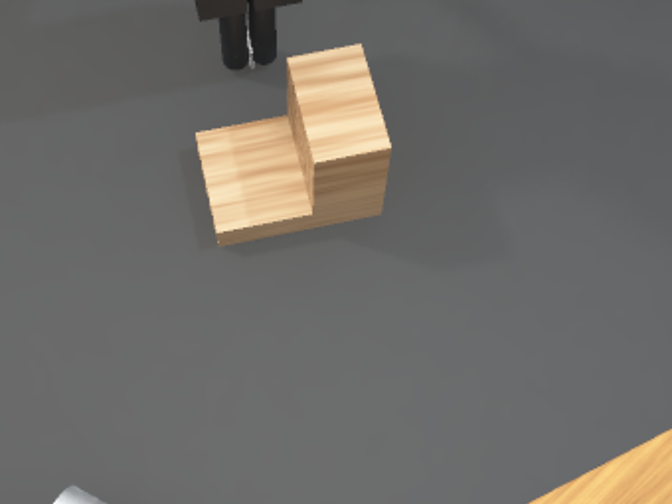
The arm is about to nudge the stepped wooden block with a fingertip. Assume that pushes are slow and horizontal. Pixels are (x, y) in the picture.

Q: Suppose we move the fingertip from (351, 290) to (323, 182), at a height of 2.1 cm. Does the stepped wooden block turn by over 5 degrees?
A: No.
